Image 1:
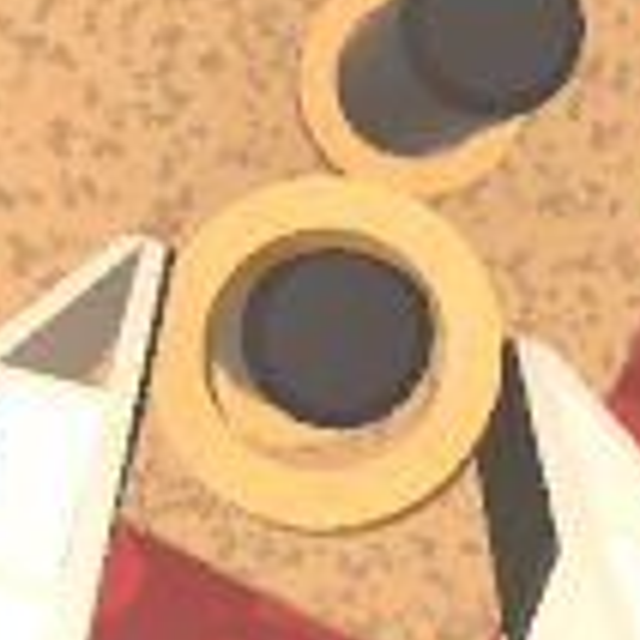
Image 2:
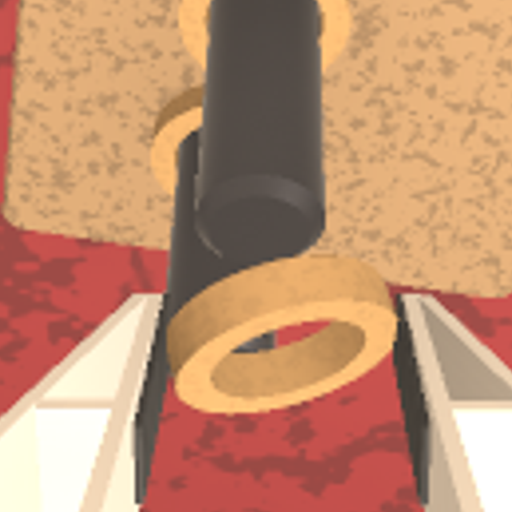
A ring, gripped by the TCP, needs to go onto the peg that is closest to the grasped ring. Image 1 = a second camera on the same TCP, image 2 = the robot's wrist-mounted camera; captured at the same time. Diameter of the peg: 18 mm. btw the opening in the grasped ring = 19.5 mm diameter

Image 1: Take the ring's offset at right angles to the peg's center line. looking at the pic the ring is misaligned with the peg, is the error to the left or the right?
to the left
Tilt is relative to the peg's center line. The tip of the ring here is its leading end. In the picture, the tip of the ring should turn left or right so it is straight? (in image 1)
left
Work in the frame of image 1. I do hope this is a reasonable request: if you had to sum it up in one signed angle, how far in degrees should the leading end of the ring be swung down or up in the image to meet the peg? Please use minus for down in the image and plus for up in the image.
+14°
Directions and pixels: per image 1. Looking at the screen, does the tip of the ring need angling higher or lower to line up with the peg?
Higher
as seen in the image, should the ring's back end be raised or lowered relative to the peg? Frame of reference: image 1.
it should be lowered.
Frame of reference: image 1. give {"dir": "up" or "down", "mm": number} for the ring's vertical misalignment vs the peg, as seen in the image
{"dir": "down", "mm": 2.1}
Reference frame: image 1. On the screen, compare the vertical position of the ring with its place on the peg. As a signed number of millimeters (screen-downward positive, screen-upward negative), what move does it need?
-2.1 mm
